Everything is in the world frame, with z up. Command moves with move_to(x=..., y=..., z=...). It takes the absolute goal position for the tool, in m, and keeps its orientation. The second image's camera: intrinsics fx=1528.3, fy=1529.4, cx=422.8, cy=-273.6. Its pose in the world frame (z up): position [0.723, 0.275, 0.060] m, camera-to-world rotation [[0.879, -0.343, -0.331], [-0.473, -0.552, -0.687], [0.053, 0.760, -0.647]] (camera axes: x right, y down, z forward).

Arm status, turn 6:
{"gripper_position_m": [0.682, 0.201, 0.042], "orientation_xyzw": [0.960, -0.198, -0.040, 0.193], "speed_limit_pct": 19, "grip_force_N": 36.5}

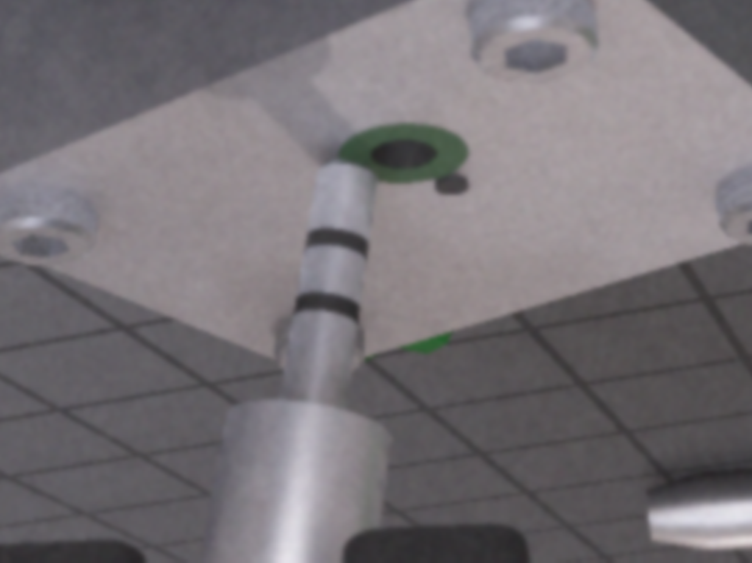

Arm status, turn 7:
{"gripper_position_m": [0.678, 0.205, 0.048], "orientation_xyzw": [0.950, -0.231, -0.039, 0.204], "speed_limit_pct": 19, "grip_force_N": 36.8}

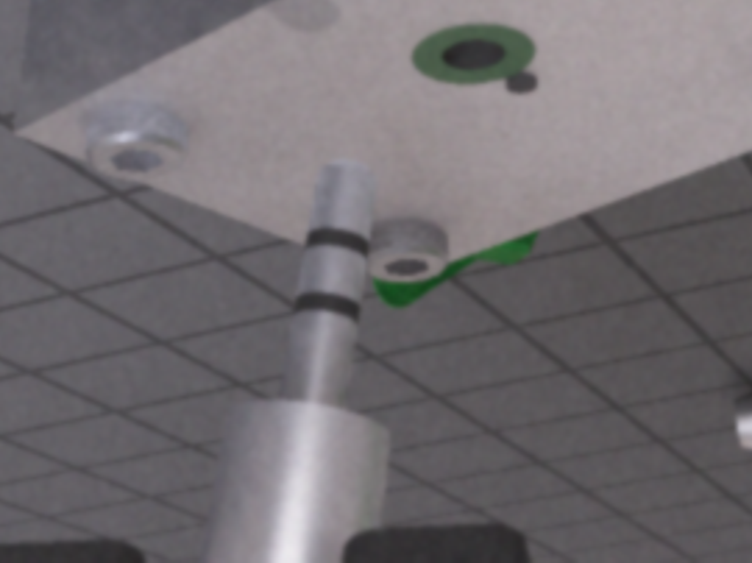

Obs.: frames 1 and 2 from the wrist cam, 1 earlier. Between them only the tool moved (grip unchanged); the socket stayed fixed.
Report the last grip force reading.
36.8 N
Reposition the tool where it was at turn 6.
move_to(x=0.682, y=0.201, z=0.042)
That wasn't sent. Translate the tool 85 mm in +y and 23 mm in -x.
move_to(x=0.655, y=0.290, z=0.048)
